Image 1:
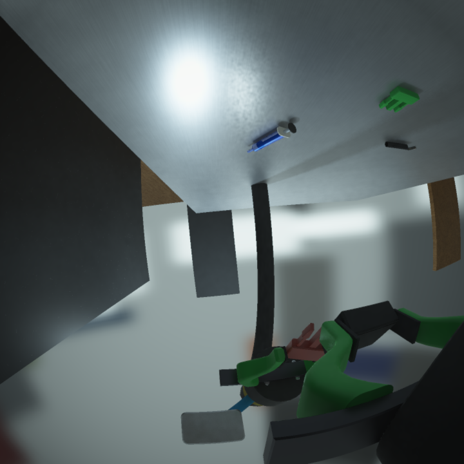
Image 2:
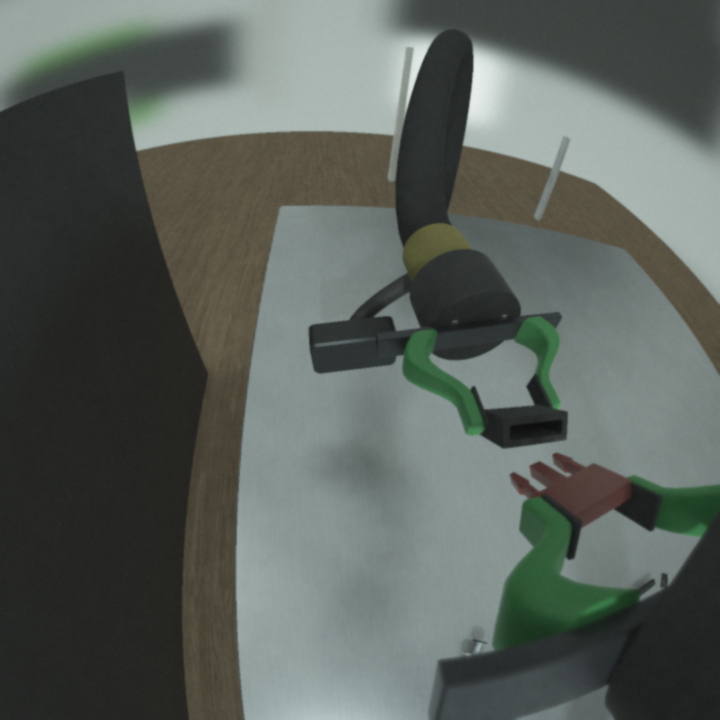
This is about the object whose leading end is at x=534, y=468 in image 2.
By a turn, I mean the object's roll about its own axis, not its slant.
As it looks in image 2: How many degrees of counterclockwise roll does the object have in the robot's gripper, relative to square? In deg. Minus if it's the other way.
17
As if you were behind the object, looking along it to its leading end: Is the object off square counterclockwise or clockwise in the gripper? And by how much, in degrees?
counterclockwise, 17°
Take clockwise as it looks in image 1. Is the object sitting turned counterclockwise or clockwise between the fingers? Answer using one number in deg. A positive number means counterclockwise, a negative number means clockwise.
-17
